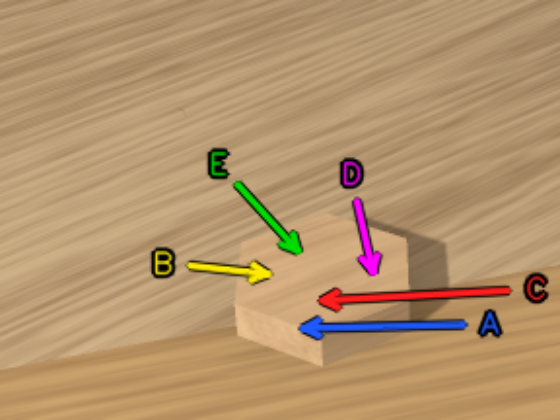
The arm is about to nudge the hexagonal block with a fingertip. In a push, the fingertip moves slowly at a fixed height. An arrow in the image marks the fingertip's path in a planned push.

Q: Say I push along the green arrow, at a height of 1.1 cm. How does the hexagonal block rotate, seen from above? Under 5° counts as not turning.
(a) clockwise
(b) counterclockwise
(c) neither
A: c
